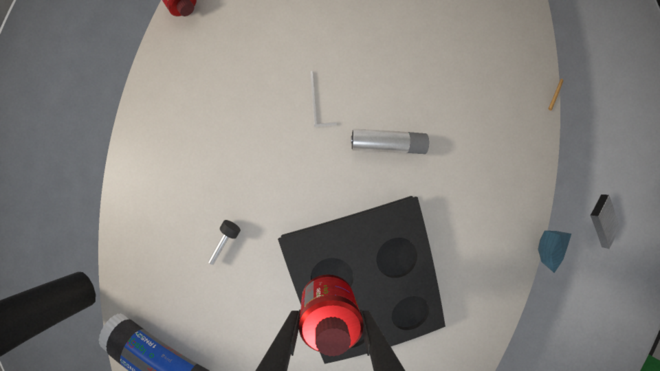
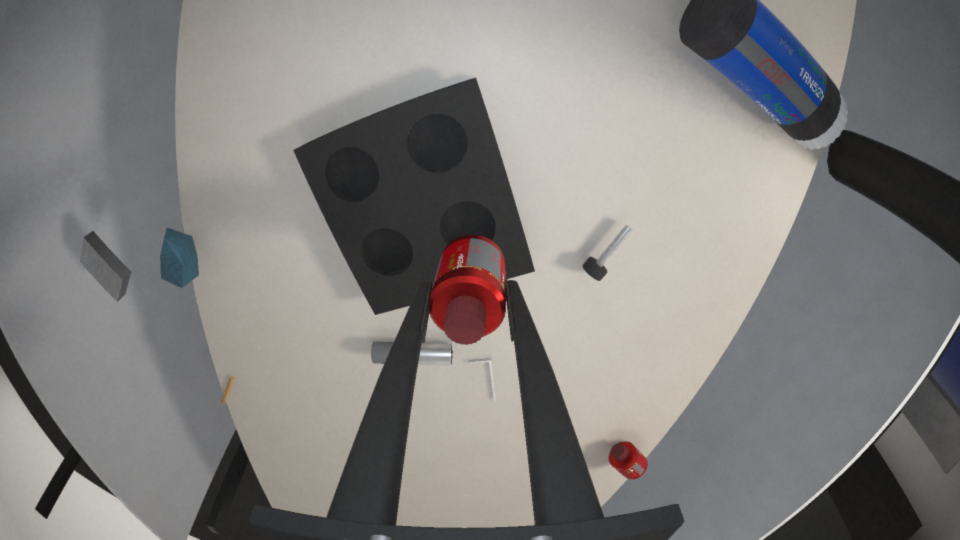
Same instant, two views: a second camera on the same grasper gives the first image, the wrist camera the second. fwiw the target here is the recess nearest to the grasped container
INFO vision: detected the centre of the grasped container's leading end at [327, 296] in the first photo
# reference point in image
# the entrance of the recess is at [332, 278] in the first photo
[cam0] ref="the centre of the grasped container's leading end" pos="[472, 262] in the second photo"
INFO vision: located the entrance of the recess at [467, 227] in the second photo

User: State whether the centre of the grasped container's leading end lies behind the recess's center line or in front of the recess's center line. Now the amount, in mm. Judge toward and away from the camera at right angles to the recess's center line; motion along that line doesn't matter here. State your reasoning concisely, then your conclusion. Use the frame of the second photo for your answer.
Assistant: The second photo: leading end at [472, 262], recess at [467, 227]
The first photo: leading end at [327, 296], recess at [332, 278]
Let g be the gap along the axis, d the offset away from the second photo's camera, and s the offset to the right in the second photo
s ≈ 3.5 mm
In the second photo it looks 18.2 mm out along the axis: 0.4 g + 0.92 d - 0.02 s = 18.2
In the first photo it looks 12.9 mm out along the axis: 0.35 g - 0.93 d - 0.07 s = 12.9
Solving: g = 41.9 mm, d = 1.6 mm
Final answer: Behind, 1.6 mm
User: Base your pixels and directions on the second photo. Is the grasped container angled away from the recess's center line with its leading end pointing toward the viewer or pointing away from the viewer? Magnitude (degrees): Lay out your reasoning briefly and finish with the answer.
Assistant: If it were straight, the grasped container would be seen about 29° from end-on
It's seen about 29° from end-on
Its rear end leans 29 - 29 = 0°
Final answer: 0°
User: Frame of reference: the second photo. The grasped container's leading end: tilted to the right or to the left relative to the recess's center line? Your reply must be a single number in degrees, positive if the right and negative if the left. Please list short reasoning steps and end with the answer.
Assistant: Leading end at [472, 262]
50 mm back along its center line: [465, 319]
If it were straight, that would be at [472, 318]
The difference has a component of 6.8 px to the left
At about 2.37 px/mm, that's 6.8 / 2.37 = 2.9 mm
Its rear end leans asin(2.9 / 50) = 3° that way, so its leading end points to the right
Final answer: 3
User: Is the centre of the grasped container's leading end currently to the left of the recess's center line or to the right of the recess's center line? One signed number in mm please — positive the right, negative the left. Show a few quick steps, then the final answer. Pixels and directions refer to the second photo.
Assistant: Leading end at [472, 262], recess at [467, 227]
Gap along the axis ≈ 42.1 mm
Pushed straight in, it lands at [473, 230]
Its miss has a component of 5.5 px to the right
Scale that way ≈ 1.59 px/mm
Offset = 5.5 / 1.59 = 3.5 mm
Final answer: 3.5
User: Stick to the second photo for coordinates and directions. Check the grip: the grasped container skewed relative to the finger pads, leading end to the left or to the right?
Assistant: Right
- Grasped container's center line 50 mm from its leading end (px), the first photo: [332, 335]
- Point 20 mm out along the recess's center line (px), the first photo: [332, 287]
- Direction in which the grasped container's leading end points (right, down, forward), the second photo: [0.04, -0.49, 0.87]
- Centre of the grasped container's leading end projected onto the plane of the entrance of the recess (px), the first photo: [328, 276]
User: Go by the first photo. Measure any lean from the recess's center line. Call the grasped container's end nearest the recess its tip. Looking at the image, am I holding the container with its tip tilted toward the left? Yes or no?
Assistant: Yes
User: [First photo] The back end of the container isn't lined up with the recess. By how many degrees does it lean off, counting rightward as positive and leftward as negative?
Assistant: +3°
